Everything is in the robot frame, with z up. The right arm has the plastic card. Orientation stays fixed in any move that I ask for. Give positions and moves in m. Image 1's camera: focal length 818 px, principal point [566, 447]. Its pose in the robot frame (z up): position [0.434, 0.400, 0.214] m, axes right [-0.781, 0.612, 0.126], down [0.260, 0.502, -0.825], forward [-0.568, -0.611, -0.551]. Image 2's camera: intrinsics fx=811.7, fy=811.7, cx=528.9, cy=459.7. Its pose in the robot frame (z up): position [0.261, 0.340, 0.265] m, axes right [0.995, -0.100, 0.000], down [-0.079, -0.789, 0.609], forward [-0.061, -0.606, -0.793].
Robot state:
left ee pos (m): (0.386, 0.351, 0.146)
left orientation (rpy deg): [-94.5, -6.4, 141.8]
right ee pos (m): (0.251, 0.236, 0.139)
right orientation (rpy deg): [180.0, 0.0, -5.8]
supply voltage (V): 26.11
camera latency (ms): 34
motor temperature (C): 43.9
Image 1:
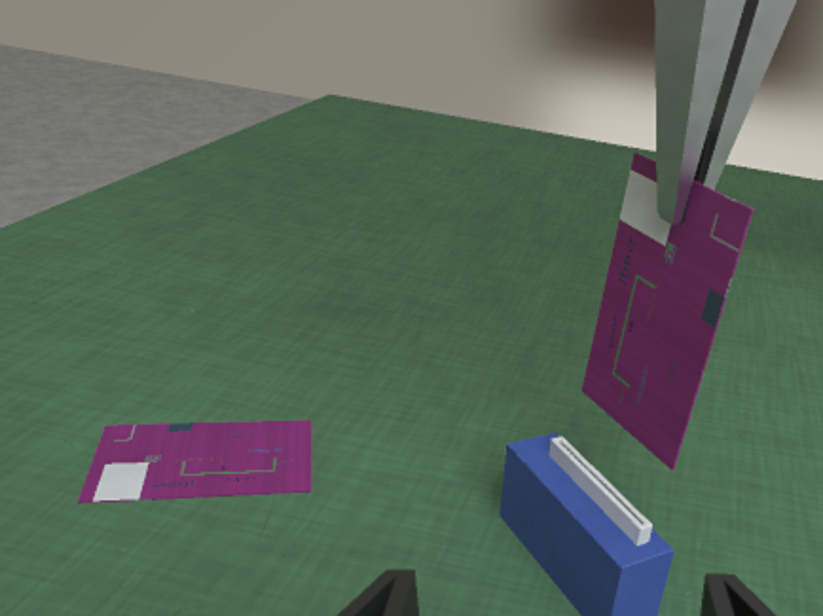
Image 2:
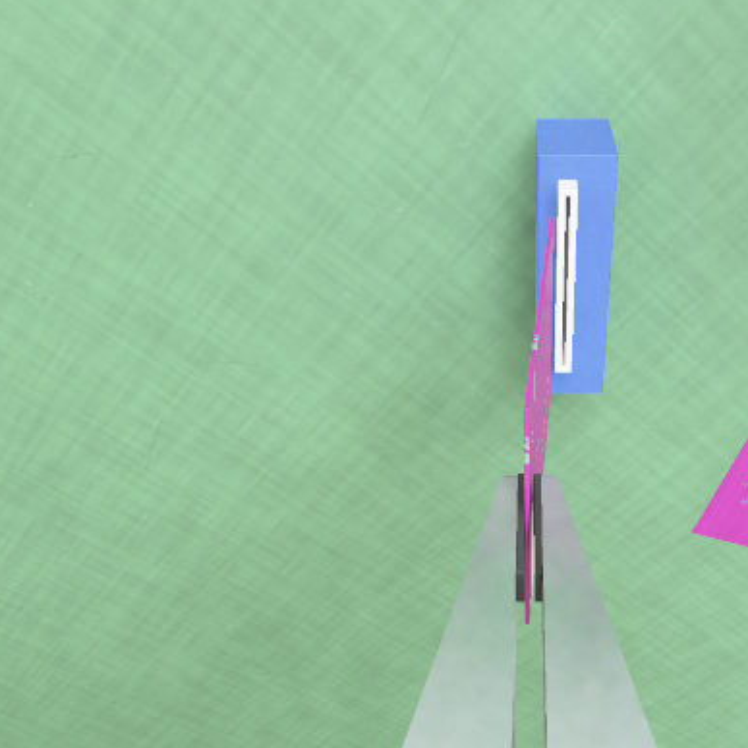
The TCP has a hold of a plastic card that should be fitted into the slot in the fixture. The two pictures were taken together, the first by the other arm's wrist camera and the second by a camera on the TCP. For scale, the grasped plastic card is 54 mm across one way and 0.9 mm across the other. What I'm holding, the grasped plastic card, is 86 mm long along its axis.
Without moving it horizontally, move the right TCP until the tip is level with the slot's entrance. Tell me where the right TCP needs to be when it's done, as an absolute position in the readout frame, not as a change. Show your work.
Now at (0.251, 0.236, 0.139)
Move by (0.000, 0.000, -0.022)
x: 0.251 + 0.000 = 0.251
y: 0.236 + 0.000 = 0.236
z: 0.139 - 0.022 = 0.117
So: (0.251, 0.236, 0.117)
